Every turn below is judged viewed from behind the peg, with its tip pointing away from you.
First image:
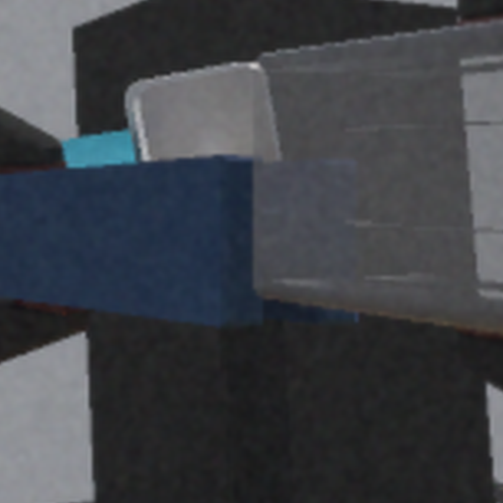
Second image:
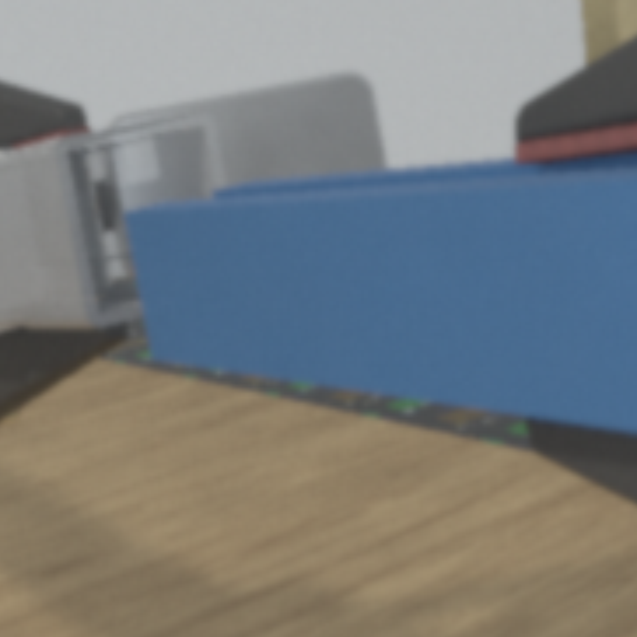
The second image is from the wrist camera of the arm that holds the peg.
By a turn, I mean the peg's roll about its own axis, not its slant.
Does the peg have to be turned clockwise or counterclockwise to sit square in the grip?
clockwise

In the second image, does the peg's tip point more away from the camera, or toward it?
away

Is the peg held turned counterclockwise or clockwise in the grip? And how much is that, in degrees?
12° counterclockwise
